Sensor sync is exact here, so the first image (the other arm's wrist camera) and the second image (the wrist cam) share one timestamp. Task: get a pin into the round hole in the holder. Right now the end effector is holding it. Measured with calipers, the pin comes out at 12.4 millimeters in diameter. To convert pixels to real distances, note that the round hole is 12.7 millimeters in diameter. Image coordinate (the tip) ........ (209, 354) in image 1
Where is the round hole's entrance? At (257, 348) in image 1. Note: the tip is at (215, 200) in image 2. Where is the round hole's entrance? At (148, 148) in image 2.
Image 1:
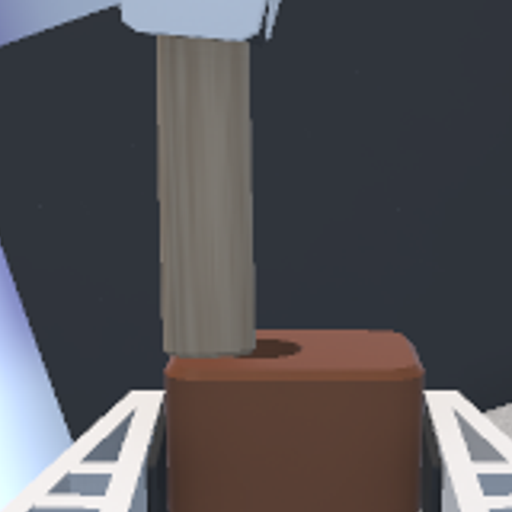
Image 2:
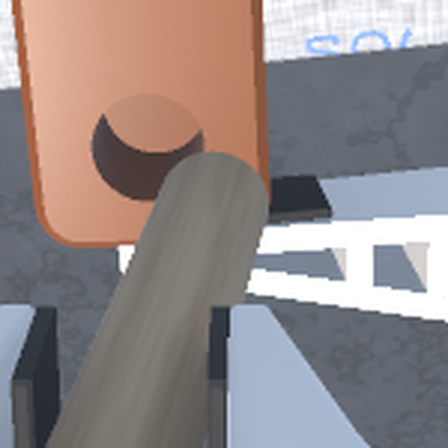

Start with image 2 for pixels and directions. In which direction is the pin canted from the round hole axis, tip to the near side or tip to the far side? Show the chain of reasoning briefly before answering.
Tip at (215, 200)
50 mm back along its center line: (132, 429)
If it were straight, that would be at (208, 417)
The difference has a component of 20.8 px to the far side
At about 10.2 px/mm, that's 20.8 / 10.2 = 2.0 mm
Its rear end leans asin(2.0 / 50) = 2° that way, so its tip points to the near side
Final answer: Near side

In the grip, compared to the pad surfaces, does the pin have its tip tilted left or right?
Right

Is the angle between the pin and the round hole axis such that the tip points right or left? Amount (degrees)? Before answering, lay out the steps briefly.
Tip at (215, 200)
50 mm back along its center line: (132, 429)
If it were straight, that would be at (208, 417)
The difference has a component of 73.8 px left
At about 11.75 px/mm, that's 73.8 / 11.75 = 6.3 mm
Its rear end leans asin(6.3 / 50) = 7° that way, so its tip points right
Final answer: Right, 7°

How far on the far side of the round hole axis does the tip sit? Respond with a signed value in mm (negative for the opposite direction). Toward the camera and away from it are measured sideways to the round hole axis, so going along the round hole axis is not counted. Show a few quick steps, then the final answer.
Image 2: tip at (215, 200), round hole at (148, 148)
Image 1: tip at (209, 354), round hole at (257, 348)
Let g be the gap along the axis, d the offset away from image 2's camera, and s the offset to the right in image 2
s ≈ 8.1 mm
In image 2 it looks 4.5 mm out along the axis: 0.34 g + 0.94 d - 0.06 s = 4.5
In image 1 it looks -0.7 mm out along the axis: 0.98 g + 0.04 d - 0.22 s = -0.7
Solving: g = 0.9 mm, d = 5.0 mm
Final answer: +5.0
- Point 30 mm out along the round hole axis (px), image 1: (256, 132)
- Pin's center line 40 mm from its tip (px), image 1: (202, 55)
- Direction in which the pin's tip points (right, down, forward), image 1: [0.02, 0.99, 0.11]
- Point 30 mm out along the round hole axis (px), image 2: (132, 256)
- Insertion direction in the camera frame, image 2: [0.00, -0.47, 0.88]
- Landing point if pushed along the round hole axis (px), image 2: (215, 197)
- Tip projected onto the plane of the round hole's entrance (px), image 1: (209, 360)

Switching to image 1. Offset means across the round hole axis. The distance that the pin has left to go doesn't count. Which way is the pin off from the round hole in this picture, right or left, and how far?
Left, 6.5 mm
